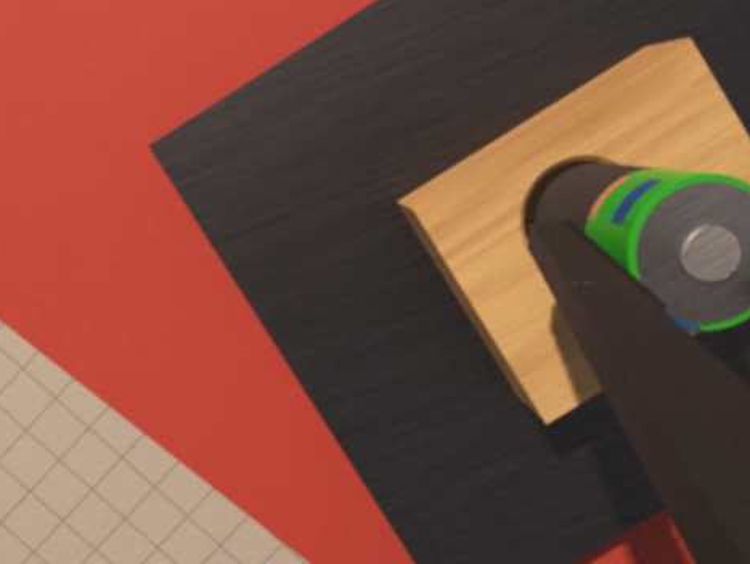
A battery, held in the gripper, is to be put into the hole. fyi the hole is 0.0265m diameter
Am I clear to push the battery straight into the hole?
Yes. It's lined up and straight, so push it straight in.
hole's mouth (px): [584, 219]
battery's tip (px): [594, 222]
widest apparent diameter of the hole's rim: 120 px
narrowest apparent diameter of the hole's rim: 116 px
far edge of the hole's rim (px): [641, 234]
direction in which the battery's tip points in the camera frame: [0.01, -0.08, 1.00]
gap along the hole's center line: 6.0 mm
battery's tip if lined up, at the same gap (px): [594, 222]
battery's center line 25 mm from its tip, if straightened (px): [643, 235]
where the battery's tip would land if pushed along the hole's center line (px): [584, 220]
